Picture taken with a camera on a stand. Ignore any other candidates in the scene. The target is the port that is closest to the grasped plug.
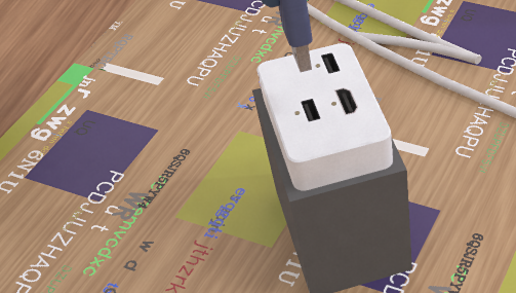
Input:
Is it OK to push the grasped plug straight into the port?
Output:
Yes. It's lined up and straight, so push it straight in.
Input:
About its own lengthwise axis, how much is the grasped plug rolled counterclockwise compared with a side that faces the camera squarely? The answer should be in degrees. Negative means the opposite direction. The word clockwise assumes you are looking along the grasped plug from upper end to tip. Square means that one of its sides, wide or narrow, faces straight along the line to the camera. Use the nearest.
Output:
8
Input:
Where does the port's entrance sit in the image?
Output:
[310, 110]
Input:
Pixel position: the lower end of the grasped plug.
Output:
[302, 61]
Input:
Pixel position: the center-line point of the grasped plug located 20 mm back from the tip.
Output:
[294, 15]
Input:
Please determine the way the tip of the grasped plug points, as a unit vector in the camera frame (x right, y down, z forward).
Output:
[0.04, 0.62, 0.79]
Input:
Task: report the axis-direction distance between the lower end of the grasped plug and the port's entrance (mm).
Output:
24 mm
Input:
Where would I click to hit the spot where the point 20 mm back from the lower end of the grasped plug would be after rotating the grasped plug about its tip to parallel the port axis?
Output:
[294, 15]
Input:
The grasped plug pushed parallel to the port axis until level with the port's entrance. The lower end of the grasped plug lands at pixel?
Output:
[310, 109]
